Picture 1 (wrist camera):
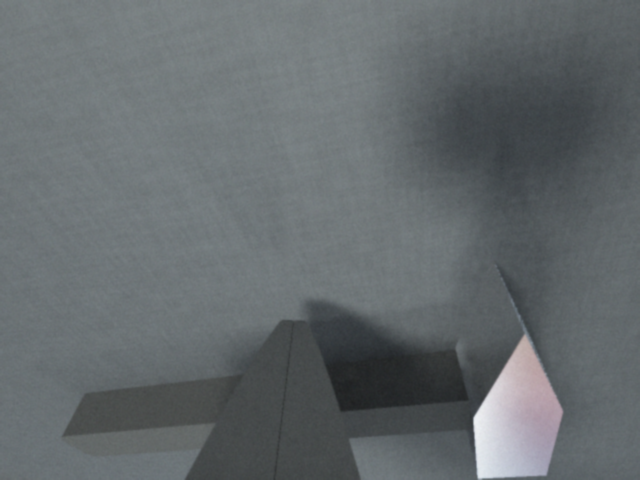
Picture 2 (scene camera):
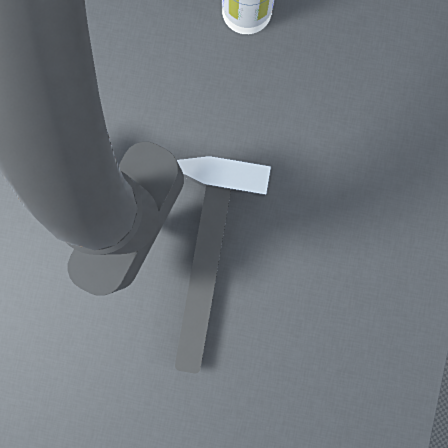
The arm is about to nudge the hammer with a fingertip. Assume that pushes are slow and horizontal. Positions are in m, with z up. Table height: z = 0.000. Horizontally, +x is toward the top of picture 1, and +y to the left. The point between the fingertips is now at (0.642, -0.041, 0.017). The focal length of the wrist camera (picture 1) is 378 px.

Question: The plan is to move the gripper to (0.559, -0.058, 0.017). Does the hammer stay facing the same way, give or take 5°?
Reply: No

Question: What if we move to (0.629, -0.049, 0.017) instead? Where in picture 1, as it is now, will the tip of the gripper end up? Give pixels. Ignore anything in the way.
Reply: (319, 349)
